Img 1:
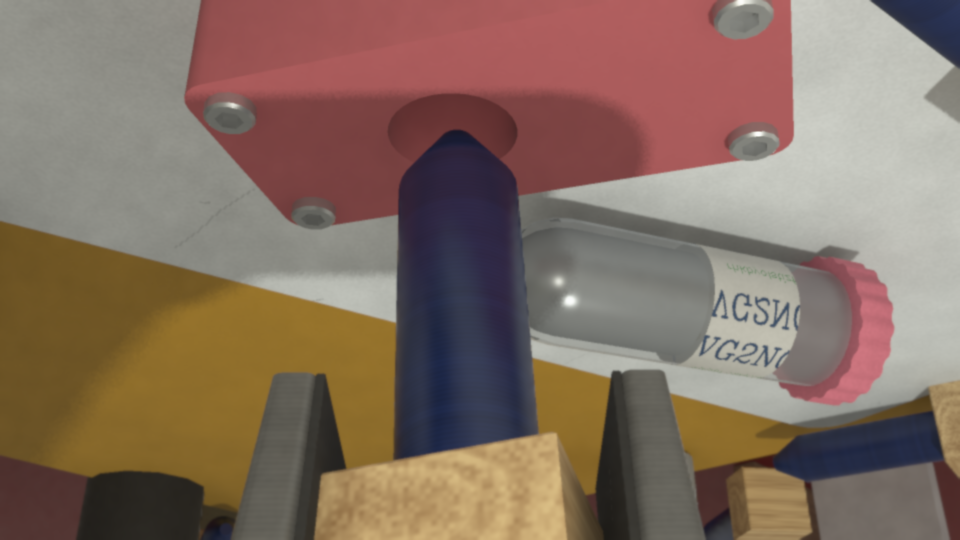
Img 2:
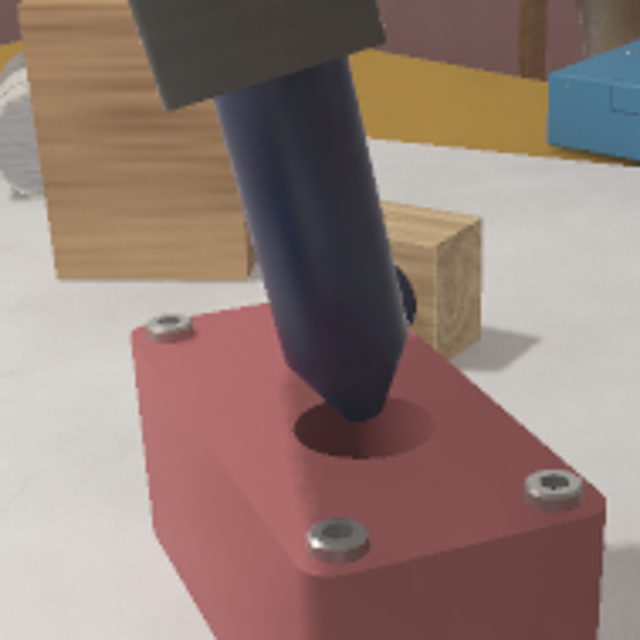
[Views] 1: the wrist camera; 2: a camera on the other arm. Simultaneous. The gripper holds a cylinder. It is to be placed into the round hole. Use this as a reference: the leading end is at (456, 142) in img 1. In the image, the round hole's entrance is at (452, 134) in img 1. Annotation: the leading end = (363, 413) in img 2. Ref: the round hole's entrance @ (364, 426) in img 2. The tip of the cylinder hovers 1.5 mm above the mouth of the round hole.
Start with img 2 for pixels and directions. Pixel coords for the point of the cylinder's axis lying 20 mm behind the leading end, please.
(325, 260)
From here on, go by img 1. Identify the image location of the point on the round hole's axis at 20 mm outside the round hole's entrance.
(451, 261)
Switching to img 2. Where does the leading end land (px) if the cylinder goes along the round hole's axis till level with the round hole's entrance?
(363, 424)
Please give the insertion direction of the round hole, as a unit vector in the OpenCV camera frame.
[0.03, 0.84, 0.54]
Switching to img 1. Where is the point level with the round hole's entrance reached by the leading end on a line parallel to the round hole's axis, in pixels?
(456, 133)
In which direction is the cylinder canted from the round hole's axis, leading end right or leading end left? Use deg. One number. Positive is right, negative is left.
-2
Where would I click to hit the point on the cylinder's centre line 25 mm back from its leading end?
(461, 285)
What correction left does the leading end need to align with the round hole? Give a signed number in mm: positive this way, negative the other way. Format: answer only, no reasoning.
+0.5
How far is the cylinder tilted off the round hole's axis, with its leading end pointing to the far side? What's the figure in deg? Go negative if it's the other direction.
+11
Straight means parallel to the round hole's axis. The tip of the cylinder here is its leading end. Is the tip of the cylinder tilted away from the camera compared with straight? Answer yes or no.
yes
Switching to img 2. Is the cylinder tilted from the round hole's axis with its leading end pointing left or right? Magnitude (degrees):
11° right
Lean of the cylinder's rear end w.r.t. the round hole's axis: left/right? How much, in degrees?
11° left
